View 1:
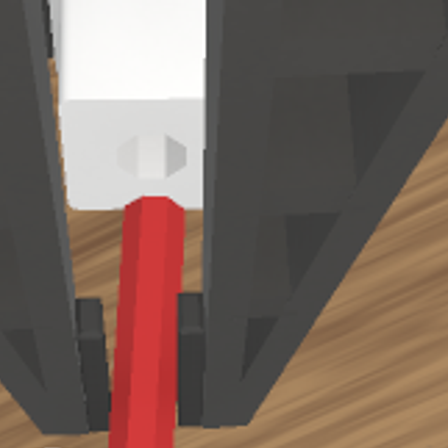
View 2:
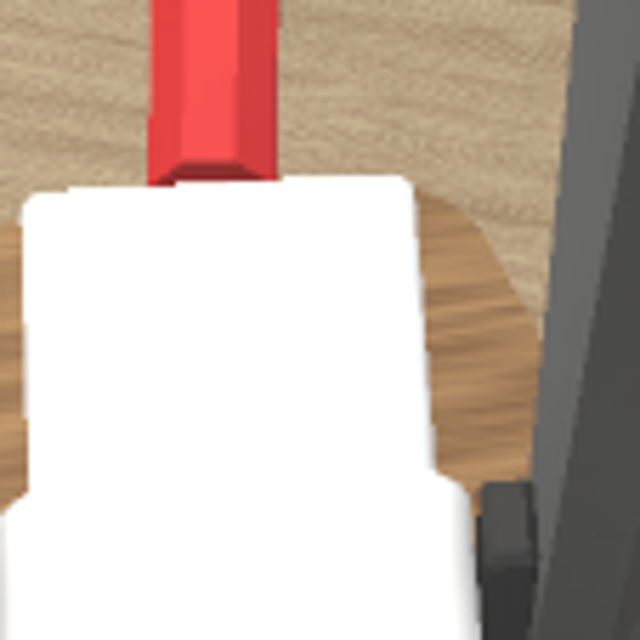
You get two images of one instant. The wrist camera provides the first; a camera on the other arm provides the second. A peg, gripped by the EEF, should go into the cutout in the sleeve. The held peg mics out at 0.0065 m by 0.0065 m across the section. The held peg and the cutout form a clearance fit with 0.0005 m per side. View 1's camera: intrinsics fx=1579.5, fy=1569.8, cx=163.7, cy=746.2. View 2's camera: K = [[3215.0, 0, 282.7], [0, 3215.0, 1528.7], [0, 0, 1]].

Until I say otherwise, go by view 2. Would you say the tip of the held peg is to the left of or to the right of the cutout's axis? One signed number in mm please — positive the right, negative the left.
-0.3
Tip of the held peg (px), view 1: (154, 215)
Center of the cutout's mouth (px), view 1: (151, 157)
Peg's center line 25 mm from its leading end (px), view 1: (142, 423)
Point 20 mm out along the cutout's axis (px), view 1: (153, 323)
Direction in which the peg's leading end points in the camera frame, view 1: [0.05, -0.95, 0.31]
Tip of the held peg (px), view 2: (212, 204)
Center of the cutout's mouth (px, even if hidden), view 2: (223, 316)
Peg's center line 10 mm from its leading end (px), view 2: (215, 39)
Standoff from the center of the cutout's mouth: 7.1 mm
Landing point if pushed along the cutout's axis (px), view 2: (218, 319)
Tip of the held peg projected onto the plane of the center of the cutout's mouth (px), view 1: (154, 158)
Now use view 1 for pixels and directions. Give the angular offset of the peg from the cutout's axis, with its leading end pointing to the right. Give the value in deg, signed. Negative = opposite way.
3
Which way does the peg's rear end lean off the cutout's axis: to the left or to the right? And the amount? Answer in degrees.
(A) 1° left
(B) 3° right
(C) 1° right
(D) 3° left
D
